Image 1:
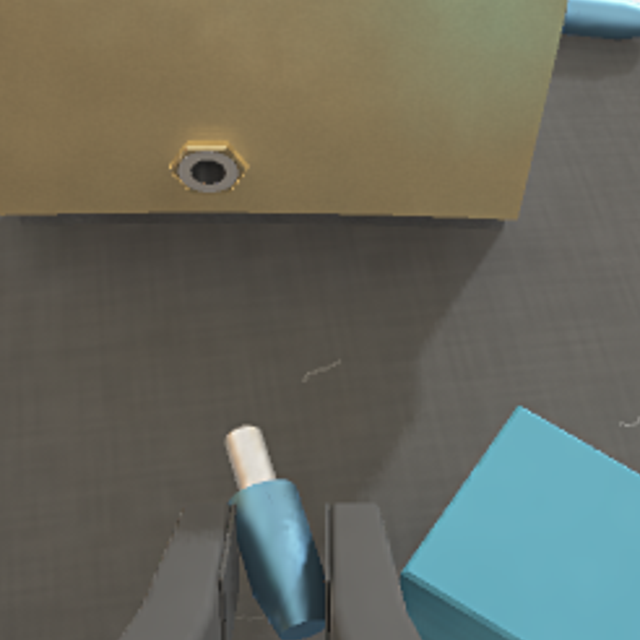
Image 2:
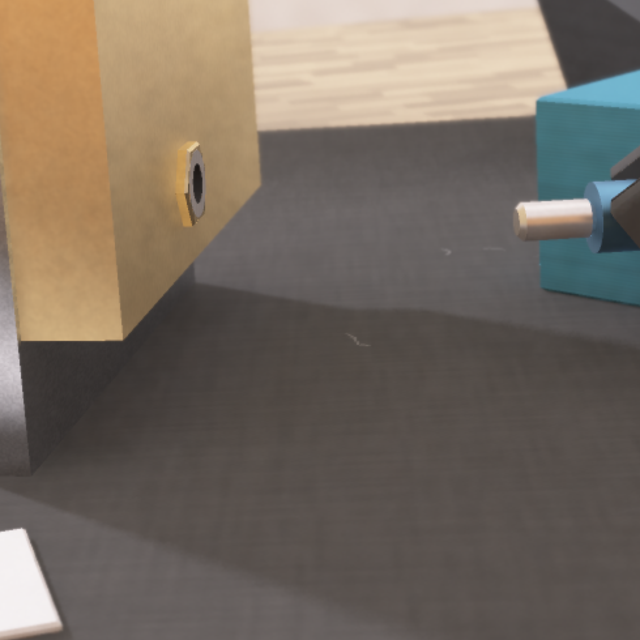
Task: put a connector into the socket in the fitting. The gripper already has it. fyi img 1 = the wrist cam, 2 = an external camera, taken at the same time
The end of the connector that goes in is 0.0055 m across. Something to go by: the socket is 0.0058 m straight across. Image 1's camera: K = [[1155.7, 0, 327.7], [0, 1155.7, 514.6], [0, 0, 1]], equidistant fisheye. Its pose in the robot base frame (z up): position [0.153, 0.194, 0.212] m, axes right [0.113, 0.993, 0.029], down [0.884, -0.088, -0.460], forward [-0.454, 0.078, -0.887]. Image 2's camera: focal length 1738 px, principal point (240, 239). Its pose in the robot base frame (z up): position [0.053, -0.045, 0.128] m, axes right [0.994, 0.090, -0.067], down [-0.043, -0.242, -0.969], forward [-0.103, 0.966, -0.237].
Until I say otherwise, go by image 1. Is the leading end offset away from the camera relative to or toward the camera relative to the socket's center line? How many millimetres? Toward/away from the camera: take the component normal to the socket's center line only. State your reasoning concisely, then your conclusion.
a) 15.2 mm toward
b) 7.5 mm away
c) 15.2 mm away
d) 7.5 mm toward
Image 1: leading end at (241, 432), socket at (208, 171)
Image 2: leading end at (516, 222), socket at (197, 183)
Let g be the gap along the axis, d the offset away from image 1's camera, and s the offset to the right in image 1
s ≈ 7.6 mm
In image 1 it looks 36.7 mm out along the axis: 0.72 g + 0.7 d - 0.02 s = 36.7
In image 2 it looks 6.5 mm across the axis (down is positive): 0.99 d - 0.12 s = 6.5
Solving: g = 43.9 mm, d = 7.5 mm
=> b
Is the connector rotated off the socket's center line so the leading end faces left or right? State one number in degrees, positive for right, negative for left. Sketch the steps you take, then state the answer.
Leading end at (241, 432)
30 mm back along its center line: (300, 621)
If it were straight, that would be at (233, 627)
The difference has a component of 66.4 px right
At about 7.54 px/mm, that's 66.4 / 7.54 = 8.8 mm
Its rear end leans asin(8.8 / 30) = 17° that way, so its leading end points left
=> -17
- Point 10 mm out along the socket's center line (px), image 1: (204, 217)
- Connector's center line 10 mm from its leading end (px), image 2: (585, 218)
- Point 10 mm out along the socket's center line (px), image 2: (266, 181)
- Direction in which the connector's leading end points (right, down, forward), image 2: [-0.99, 0.06, -0.08]
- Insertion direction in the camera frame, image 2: [-0.98, 0.02, 0.21]
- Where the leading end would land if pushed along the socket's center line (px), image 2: (212, 227)
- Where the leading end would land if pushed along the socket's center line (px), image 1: (252, 206)
